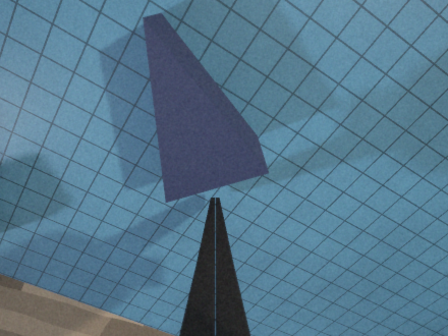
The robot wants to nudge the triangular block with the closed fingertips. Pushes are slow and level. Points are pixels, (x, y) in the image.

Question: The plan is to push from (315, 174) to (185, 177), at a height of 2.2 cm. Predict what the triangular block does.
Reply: It slides, and turns clockwise by about 10° (seen from above).
